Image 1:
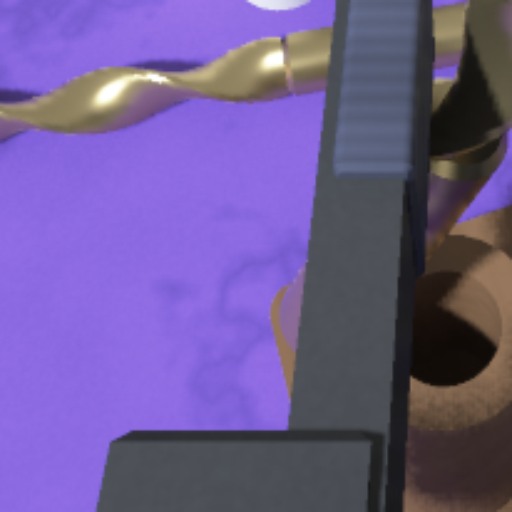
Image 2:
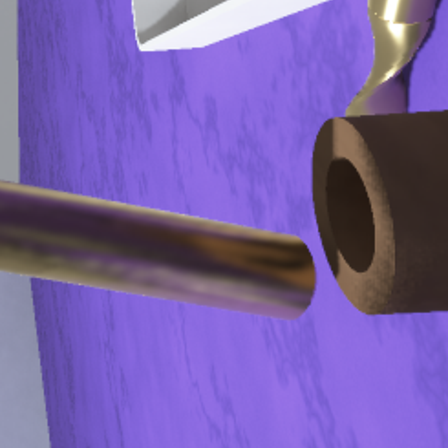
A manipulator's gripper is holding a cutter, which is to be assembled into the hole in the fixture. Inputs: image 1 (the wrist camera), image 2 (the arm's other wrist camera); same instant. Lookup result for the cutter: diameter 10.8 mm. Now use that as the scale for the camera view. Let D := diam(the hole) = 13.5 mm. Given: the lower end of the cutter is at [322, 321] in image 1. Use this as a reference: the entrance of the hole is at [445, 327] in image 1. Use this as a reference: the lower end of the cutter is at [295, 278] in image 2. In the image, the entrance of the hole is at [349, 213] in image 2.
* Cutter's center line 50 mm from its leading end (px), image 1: [475, 97]
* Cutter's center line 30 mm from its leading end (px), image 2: [80, 239]
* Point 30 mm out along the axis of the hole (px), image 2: [94, 228]
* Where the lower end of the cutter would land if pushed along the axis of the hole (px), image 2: [324, 276]
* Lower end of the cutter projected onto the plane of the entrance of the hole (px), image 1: [325, 333]
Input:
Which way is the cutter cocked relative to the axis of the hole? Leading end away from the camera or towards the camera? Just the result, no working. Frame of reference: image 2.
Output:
Away
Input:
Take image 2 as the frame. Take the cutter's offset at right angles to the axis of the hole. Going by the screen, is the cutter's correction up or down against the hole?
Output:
The correction is up on the screen.
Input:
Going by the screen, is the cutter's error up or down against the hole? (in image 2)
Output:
The error is down on the screen.
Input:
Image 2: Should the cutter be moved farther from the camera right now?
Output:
No
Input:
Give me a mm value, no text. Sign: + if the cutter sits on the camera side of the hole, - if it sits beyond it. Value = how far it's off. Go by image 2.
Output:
-12.1
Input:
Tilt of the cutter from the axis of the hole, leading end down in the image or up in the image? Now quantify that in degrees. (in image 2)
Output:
Down, 12°
